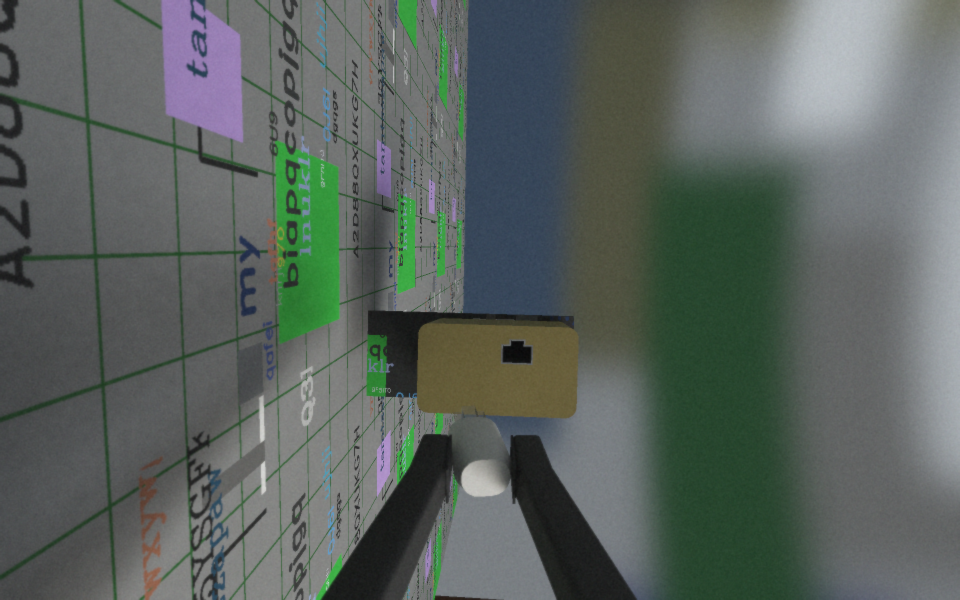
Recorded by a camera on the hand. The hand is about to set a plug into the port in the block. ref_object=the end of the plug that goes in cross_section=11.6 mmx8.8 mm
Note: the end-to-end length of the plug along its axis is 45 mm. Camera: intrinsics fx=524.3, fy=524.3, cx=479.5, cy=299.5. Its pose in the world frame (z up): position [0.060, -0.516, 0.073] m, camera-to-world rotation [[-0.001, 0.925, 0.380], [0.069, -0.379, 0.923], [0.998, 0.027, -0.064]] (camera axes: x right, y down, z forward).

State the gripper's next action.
Tilt the plug's rear end 11° left and 8° up in the image, pivoting on its tip. Move the plug 18.4 mm right and 21.7 mm up in the image. Then guide it straight in.

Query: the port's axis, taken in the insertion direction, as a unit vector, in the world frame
[0.36, 0.93, 0.00]

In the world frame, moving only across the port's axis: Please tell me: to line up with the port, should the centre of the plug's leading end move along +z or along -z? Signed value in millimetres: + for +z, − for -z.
+17.8

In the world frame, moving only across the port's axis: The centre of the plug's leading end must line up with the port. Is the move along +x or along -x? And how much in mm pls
-x, 20.6 mm

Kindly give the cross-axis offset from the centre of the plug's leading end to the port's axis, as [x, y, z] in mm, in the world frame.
[-20.6, 8.1, 17.8]
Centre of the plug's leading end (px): (468, 419)
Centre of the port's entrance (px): (516, 354)
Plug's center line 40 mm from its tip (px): (483, 469)
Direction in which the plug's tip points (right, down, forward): [-0.14, -0.15, 0.98]
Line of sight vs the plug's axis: 22°
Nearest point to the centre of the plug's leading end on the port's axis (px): (517, 362)
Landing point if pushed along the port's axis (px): (473, 405)
